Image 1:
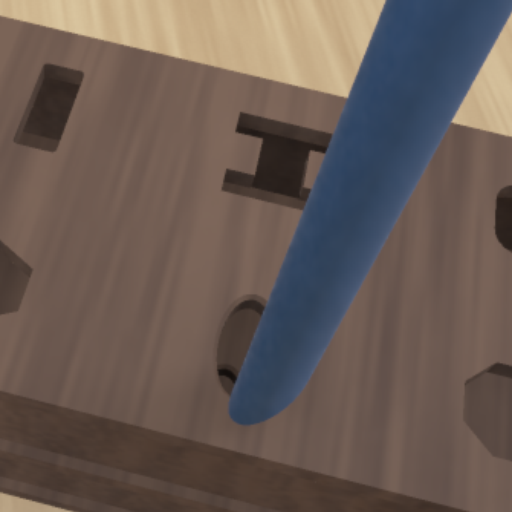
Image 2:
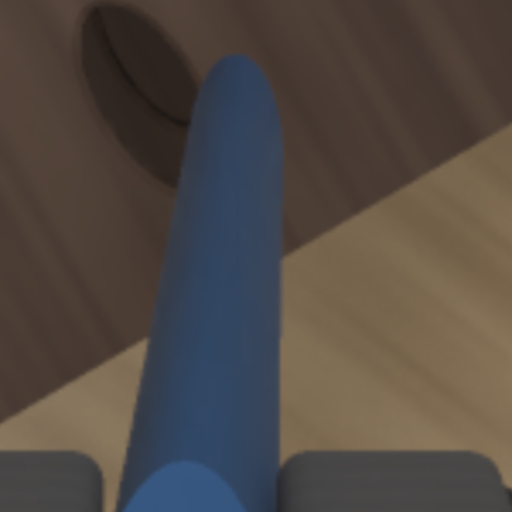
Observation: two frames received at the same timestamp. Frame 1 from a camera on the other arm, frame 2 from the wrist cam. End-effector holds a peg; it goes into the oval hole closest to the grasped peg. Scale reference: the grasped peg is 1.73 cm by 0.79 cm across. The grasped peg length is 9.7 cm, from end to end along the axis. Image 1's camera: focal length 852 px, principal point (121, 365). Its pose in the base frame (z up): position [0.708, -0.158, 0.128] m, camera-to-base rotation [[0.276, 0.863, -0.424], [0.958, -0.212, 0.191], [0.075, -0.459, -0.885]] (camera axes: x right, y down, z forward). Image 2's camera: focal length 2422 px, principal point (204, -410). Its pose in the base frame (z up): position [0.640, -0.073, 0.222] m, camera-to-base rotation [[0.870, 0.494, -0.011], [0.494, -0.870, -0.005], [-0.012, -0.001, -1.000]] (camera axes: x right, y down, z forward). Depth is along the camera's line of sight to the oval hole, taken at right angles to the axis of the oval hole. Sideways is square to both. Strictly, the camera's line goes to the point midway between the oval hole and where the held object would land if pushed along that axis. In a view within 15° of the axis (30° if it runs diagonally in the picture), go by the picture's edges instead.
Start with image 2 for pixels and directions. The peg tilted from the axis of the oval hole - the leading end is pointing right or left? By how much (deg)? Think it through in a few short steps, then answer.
Leading end at (235, 157)
50 mm back along its center line: (217, 335)
If it were straight, that would be at (235, 342)
The difference has a component of 18.3 px left
At about 15.91 px/mm, that's 18.3 / 15.91 = 1.2 mm
Its back end leans asin(1.2 / 50) = 1° that way, so its leading end points right
Answer: Right, 1°
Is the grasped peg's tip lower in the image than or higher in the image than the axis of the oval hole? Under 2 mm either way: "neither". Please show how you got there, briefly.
Leading end at (235, 157), oval hole at (147, 98)
Gap along the axis ≈ 3.7 mm
Pushed straight in, it lands at (235, 147)
Its miss has a component of 48.4 px toward the bottom of the picture
Scale that way ≈ 11.76 px/mm
Offset = 48.4 / 11.76 = 4.1 mm
Answer: Lower
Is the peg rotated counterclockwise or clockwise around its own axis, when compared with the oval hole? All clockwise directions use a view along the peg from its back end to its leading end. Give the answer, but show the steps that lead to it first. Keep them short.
Across its leading end, its midline runs from (188, 156) to (282, 157)
Matched to the oval hole, that would run from (194, 181) to (276, 133)
So it's rolled about 31° clockwise
Answer: Clockwise
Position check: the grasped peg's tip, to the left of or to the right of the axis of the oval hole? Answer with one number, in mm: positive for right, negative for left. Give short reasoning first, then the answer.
Leading end at (235, 157), oval hole at (147, 98)
Gap along the axis ≈ 3.7 mm
Pushed straight in, it lands at (235, 147)
Its miss has a component of 88.3 px right
Scale that way ≈ 11.76 px/mm
Offset = 88.3 / 11.76 = 7.5 mm
Answer: 7.5
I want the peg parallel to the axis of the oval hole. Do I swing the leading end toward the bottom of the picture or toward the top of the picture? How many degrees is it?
Up, 1°
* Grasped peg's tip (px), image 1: (272, 383)
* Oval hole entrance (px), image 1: (245, 345)
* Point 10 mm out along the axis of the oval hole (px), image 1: (260, 311)
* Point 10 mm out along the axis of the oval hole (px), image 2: (142, 124)
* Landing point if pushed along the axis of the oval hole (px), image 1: (266, 394)
